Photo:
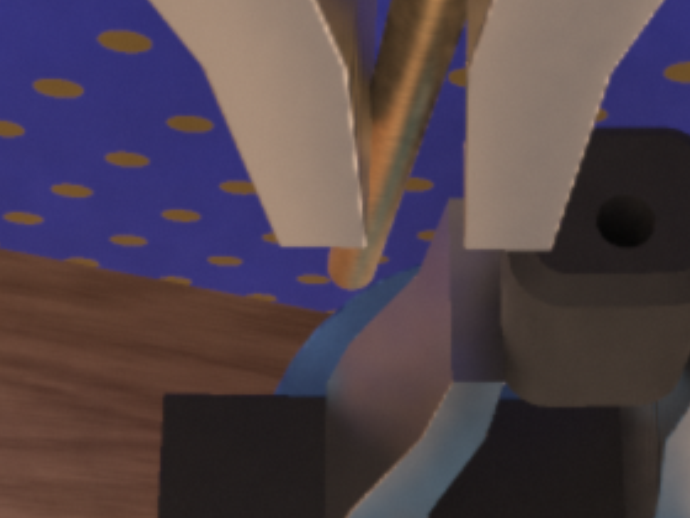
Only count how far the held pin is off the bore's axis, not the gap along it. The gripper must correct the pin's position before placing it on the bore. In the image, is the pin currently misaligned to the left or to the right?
To the left
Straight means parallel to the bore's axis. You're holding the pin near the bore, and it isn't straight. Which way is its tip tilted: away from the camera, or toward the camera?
away
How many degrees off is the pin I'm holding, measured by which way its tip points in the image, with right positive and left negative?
-9°
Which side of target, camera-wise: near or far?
Near.
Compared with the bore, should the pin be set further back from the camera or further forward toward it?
Further back
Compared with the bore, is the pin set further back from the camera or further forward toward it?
Further forward
